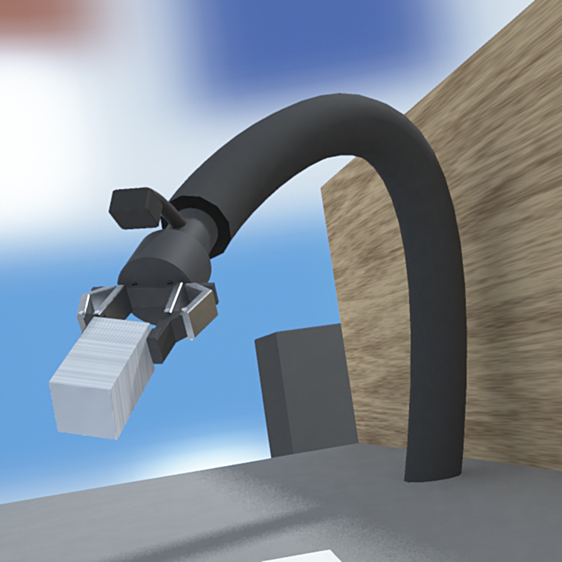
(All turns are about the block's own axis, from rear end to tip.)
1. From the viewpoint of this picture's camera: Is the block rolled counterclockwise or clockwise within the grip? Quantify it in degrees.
clockwise, 9°

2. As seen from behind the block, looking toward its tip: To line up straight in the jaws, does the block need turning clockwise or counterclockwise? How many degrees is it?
clockwise, 9°
